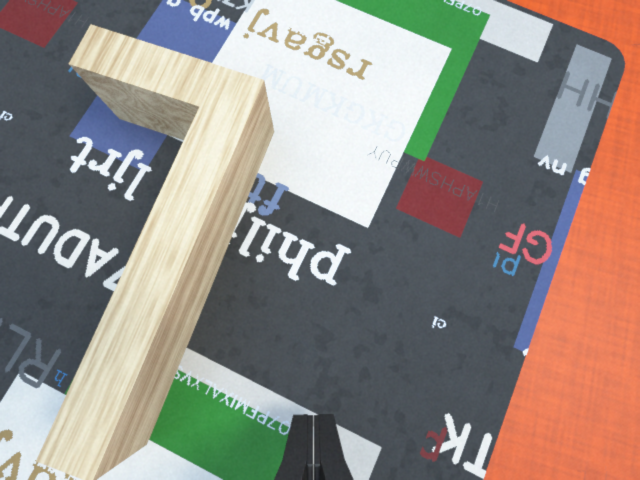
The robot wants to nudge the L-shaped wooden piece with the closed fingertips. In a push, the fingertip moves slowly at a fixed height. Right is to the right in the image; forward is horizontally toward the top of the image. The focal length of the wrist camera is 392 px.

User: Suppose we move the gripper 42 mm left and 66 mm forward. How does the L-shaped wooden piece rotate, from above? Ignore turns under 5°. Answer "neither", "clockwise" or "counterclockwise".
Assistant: neither

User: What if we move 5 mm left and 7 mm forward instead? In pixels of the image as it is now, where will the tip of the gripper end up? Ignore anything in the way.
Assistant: (295, 401)

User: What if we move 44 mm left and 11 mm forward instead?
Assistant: (166, 389)

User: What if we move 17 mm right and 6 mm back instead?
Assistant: (369, 449)

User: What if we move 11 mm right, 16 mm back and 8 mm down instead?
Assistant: (348, 478)
